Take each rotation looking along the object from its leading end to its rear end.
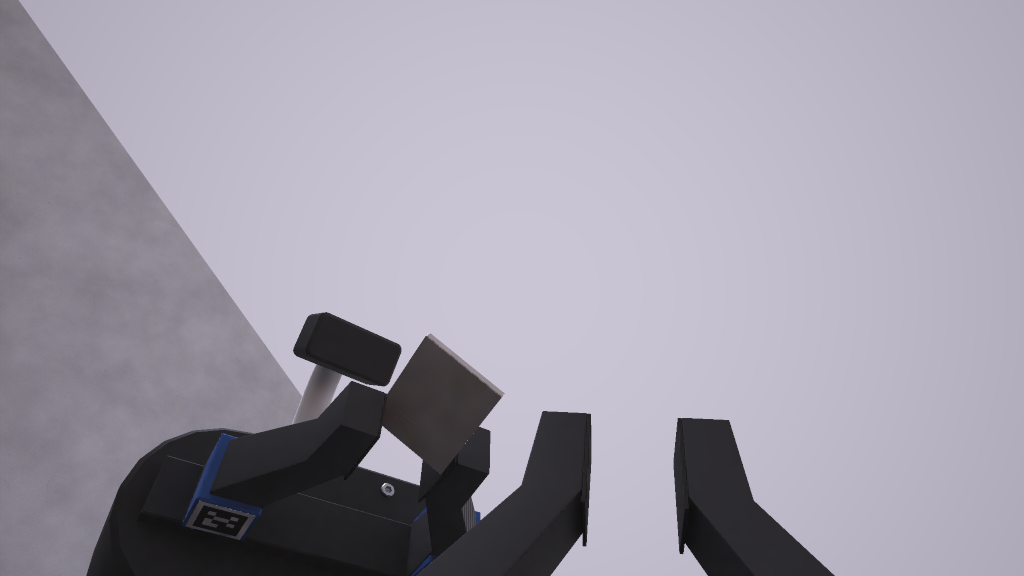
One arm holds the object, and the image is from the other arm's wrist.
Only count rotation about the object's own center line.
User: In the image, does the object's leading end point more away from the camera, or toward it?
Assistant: toward
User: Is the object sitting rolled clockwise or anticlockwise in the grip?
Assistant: clockwise
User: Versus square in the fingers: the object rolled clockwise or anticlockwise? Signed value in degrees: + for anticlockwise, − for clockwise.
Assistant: -29
